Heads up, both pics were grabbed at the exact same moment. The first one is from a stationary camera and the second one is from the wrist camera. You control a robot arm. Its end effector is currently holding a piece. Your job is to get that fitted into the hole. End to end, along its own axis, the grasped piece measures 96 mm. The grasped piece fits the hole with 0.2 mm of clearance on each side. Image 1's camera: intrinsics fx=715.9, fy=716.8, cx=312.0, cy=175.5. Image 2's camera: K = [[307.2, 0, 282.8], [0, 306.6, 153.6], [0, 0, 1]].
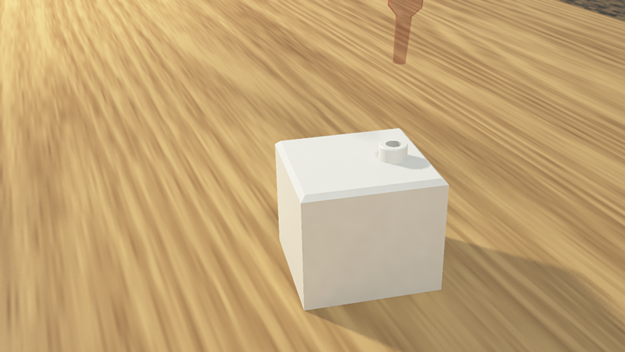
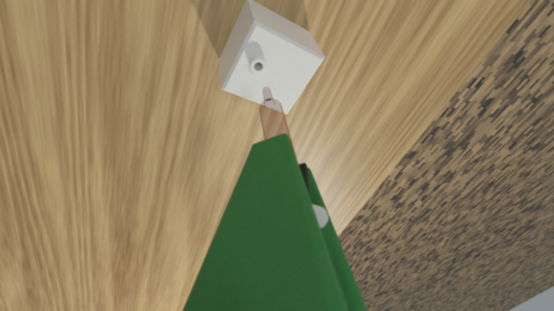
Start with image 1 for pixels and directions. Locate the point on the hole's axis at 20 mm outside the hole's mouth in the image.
x=395, y=86

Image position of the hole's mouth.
x=393, y=143

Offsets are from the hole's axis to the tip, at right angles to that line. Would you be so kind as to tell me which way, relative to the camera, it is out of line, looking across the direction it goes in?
Toward the camera

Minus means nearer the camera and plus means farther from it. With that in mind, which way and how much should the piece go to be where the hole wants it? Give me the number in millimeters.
+2 mm

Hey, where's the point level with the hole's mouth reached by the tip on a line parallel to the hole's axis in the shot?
x=396, y=145

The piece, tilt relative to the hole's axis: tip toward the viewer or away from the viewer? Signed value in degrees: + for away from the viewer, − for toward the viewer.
0.9

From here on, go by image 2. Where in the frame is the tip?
x=266, y=90

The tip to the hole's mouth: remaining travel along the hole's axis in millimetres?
28 mm

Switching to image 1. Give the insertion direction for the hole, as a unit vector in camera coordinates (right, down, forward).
[0.02, 0.89, 0.45]

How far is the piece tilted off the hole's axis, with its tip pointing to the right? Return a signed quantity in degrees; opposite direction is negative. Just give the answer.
-3.7

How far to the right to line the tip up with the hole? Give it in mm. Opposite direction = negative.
-1

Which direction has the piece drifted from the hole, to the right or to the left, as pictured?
It has drifted to the right.

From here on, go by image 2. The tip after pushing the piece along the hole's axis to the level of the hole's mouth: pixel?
x=259, y=63

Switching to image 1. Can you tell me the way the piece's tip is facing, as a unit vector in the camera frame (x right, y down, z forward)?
[-0.04, 0.88, 0.47]

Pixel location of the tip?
x=399, y=62

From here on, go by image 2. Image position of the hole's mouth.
x=258, y=66

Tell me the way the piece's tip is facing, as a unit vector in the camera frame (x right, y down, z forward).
[-0.15, -0.63, 0.76]

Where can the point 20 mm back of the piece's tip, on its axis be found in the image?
x=271, y=111
